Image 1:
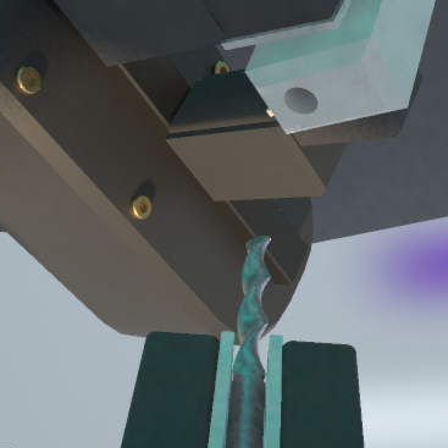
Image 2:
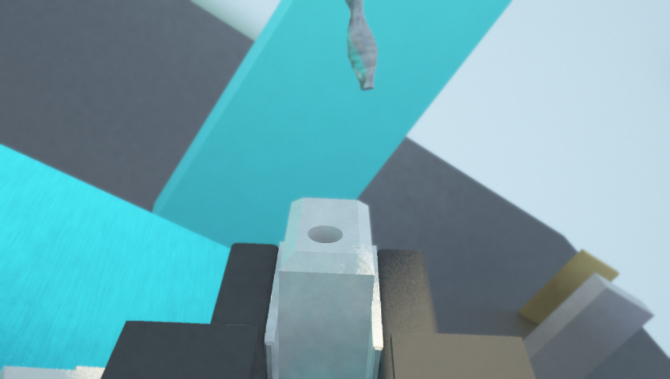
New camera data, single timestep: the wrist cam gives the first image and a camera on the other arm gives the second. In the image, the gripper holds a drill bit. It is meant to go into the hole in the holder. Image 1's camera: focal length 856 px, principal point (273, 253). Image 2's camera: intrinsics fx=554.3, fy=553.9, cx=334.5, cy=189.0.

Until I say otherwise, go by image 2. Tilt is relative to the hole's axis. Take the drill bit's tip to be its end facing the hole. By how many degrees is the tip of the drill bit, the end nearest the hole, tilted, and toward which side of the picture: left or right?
11° to the right
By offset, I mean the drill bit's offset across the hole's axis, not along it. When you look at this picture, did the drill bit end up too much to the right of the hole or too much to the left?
right
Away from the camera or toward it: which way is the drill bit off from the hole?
toward
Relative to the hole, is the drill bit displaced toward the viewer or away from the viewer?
Toward the viewer
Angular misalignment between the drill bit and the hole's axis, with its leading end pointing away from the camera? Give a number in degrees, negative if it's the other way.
-22
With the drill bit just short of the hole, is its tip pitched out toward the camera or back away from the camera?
Out toward the camera
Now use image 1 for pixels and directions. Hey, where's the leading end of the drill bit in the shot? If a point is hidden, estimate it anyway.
(258, 241)
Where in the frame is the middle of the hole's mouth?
(300, 101)
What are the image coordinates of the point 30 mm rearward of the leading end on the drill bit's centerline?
(248, 383)
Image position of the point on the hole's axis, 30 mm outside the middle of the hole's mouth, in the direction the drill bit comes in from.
(245, 251)
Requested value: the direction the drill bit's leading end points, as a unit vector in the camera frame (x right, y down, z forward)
[0.02, -0.55, 0.83]
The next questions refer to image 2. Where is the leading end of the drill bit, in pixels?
(367, 88)
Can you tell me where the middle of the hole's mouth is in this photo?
(325, 234)
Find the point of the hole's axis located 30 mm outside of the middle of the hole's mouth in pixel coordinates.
(333, 37)
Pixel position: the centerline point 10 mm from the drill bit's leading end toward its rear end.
(356, 12)
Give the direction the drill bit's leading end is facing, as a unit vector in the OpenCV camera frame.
[0.14, 0.99, 0.06]
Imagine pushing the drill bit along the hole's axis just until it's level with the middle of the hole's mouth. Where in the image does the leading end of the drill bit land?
(356, 244)
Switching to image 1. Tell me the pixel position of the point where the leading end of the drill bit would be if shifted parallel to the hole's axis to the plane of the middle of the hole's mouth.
(299, 126)
